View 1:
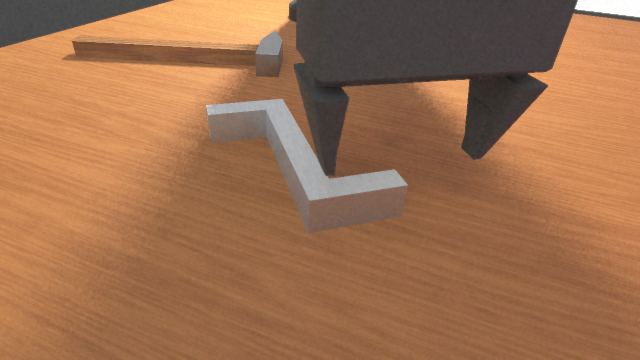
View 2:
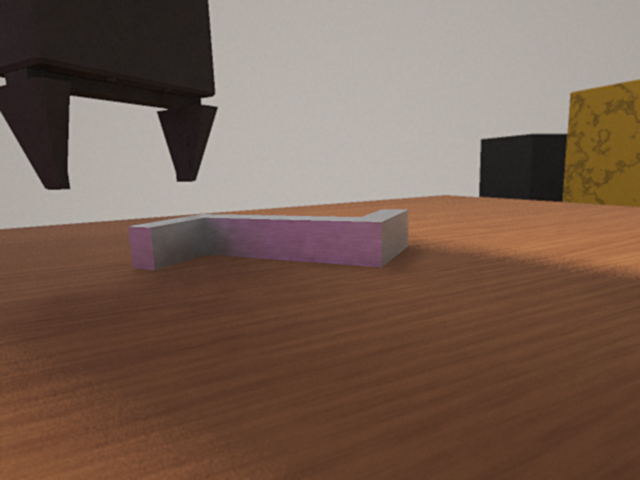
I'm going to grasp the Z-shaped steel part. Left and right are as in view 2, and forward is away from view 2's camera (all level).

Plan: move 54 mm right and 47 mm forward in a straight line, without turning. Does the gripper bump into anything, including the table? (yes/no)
no
